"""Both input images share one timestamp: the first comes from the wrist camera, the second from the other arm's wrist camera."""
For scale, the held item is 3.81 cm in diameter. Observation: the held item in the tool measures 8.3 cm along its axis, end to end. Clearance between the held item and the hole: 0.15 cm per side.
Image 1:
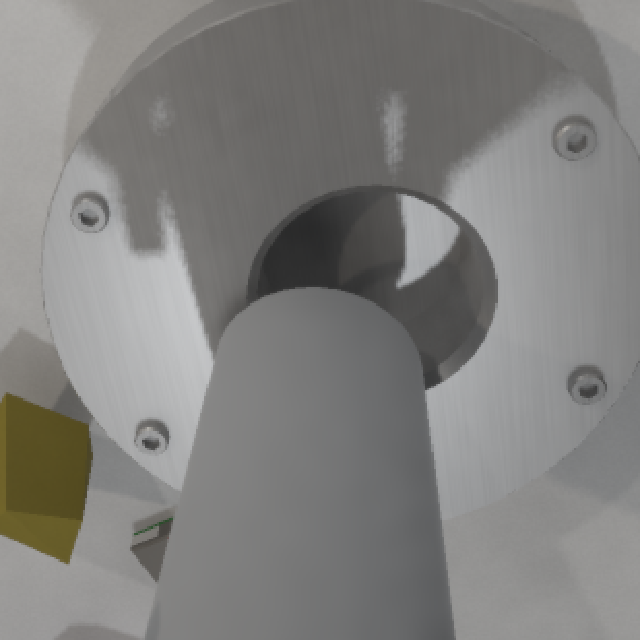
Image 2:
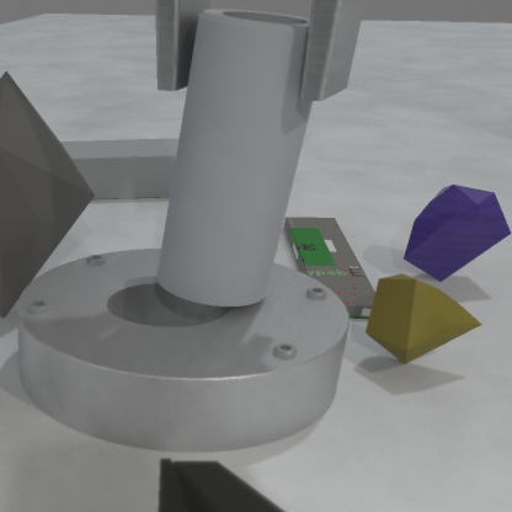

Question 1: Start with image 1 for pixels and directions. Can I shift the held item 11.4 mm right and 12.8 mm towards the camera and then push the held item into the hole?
No. Tilt the held item's back end 5° right, pivoting on its tip. Then make that move, and guide it straight in.
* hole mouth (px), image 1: (370, 299)
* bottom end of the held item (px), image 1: (317, 375)
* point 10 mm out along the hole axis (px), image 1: (377, 330)
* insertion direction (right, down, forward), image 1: [0.05, -0.35, 0.94]
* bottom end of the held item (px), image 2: (211, 283)
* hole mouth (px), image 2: (166, 299)
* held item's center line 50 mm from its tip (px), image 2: (241, 135)
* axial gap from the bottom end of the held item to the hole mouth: 3.2 mm
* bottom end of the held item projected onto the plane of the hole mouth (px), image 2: (210, 292)
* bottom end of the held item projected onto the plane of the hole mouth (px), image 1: (316, 365)
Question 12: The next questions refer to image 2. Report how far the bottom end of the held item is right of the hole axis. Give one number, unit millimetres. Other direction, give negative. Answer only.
14.8
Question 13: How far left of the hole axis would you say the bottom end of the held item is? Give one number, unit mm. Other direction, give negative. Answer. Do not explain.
-14.8
